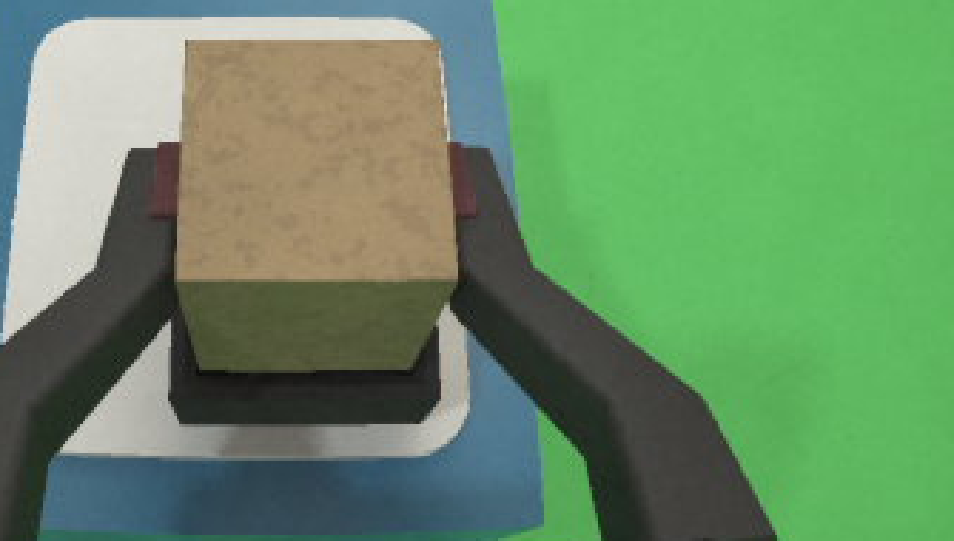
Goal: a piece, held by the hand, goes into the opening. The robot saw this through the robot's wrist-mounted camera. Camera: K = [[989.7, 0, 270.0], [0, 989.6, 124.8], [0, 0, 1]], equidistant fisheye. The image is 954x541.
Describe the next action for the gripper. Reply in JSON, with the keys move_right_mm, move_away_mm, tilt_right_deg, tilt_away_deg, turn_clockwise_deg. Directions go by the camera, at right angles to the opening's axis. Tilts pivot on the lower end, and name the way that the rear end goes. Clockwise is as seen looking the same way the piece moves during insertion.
{"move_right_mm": 0.0, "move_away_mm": 0.3, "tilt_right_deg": 0, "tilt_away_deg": 0, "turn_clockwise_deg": 0}
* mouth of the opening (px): [304, 271]
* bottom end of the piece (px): [304, 272]
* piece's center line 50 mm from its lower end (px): [314, 158]
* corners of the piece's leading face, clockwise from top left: [205, 180], [399, 180], [409, 369], [199, 371]
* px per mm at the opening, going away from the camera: 4.9
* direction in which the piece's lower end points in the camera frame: [0.00, 0.47, 0.88]
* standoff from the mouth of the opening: 0.2 mm
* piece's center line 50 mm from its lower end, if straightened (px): [314, 159]
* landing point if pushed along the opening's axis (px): [304, 273]
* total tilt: 0 deg
